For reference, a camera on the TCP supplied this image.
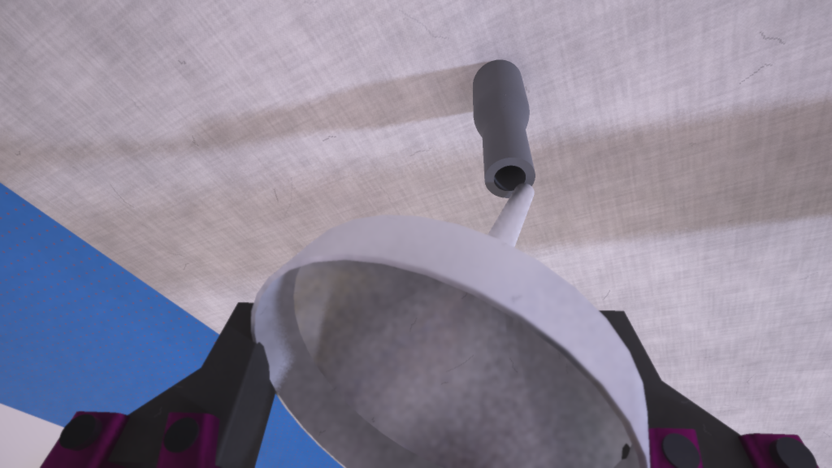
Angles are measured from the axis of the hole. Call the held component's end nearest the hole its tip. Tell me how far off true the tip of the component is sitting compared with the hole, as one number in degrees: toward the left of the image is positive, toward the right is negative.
-15°

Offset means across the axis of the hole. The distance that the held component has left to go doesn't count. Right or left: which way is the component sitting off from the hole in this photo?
right

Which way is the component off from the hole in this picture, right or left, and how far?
Right, 3.8 mm

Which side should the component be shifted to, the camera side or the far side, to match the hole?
The camera side, 4.6 mm.

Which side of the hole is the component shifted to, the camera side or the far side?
The far side, 4.6 mm.

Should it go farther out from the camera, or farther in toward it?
Farther in toward the camera, 4.6 mm.

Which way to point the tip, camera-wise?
Toward the camera.
